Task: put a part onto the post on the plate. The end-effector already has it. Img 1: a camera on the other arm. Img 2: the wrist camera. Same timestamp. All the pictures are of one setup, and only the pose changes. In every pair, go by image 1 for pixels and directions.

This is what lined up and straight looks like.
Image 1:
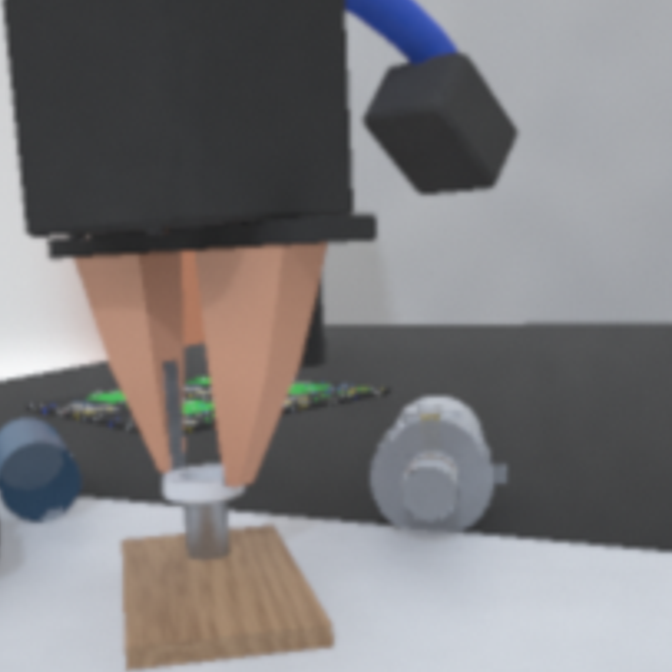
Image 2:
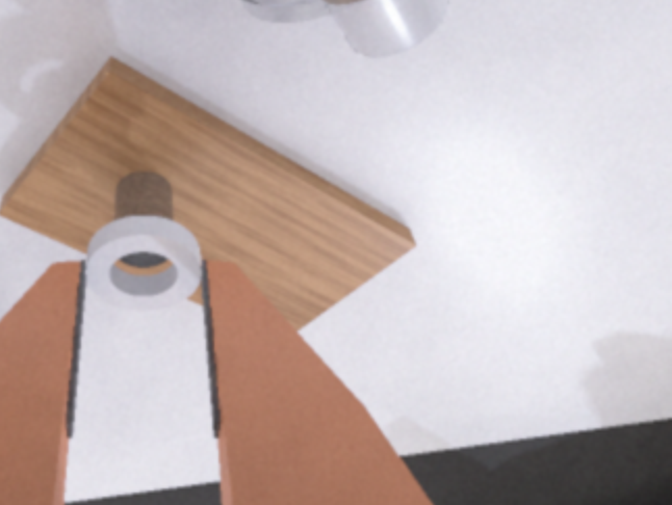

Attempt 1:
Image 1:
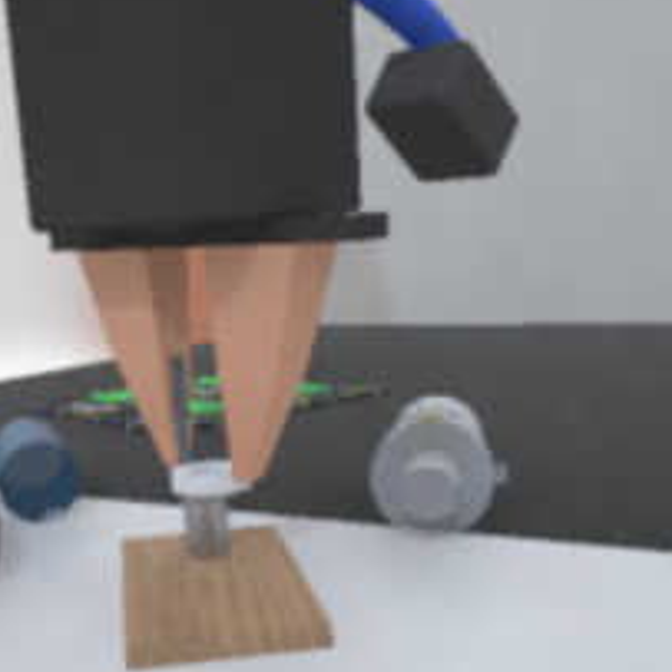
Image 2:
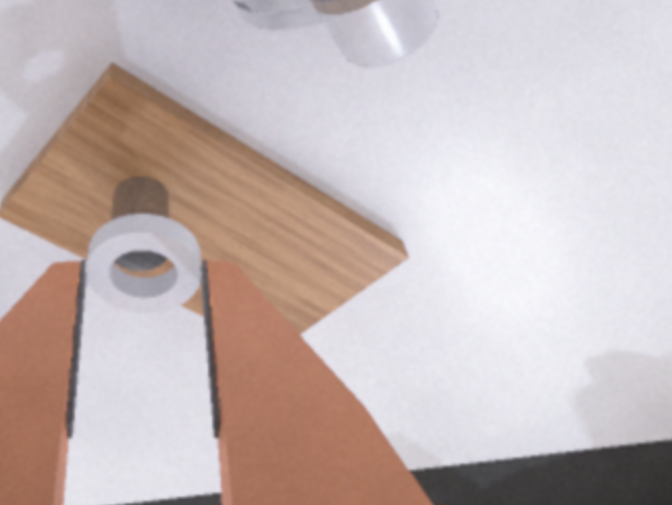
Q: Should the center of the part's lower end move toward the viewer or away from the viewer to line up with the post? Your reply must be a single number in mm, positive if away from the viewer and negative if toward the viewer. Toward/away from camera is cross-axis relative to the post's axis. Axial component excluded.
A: -0.4
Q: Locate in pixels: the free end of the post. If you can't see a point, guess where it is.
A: (204, 498)

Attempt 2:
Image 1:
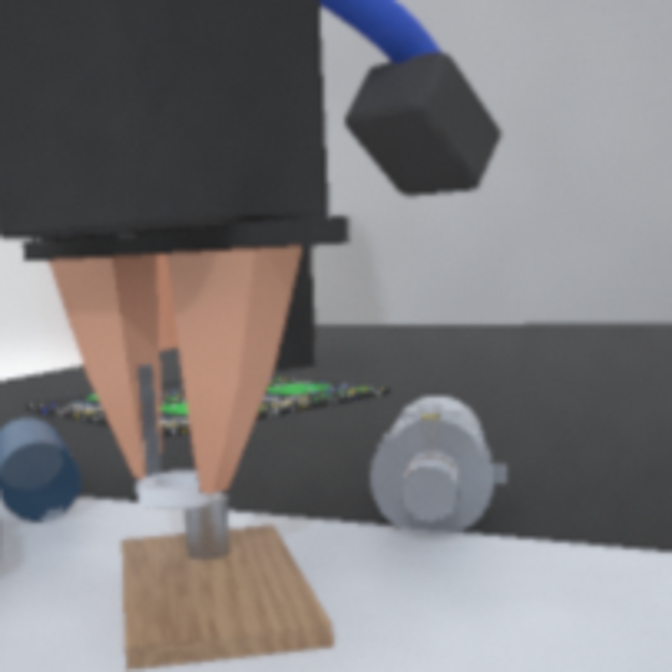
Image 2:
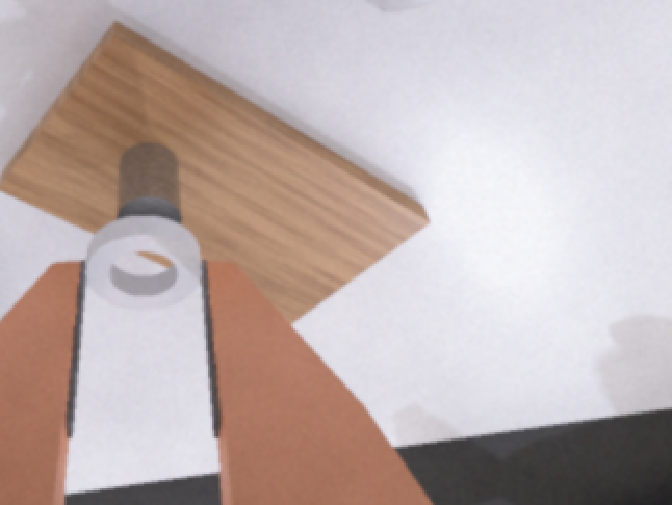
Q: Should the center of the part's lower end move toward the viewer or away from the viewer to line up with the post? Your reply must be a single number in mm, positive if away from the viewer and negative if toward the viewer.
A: 4.0
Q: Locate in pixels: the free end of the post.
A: (204, 498)

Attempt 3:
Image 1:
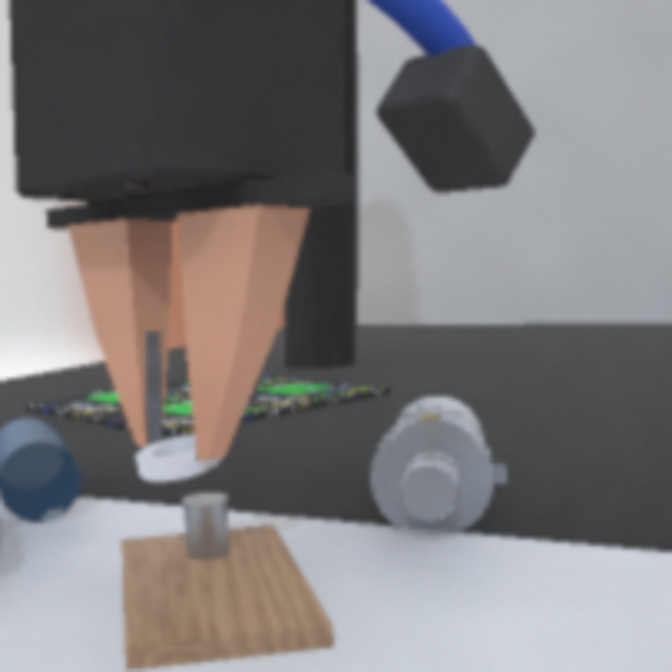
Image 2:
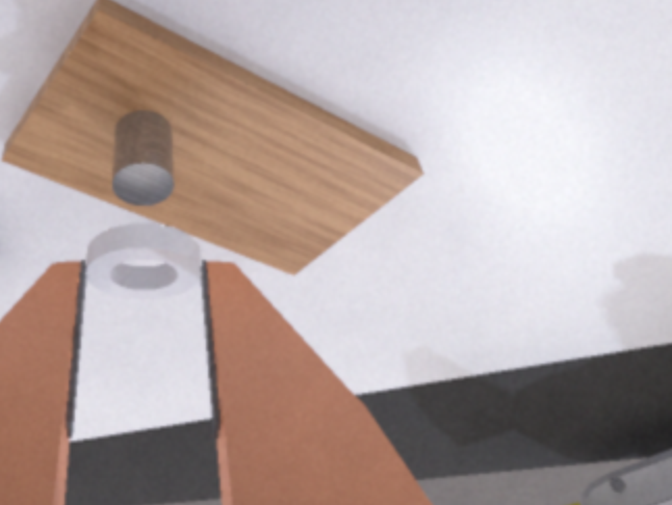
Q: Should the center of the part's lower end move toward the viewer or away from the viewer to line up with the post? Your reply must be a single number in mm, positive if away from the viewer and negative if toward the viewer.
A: 4.2
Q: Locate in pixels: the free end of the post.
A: (204, 498)
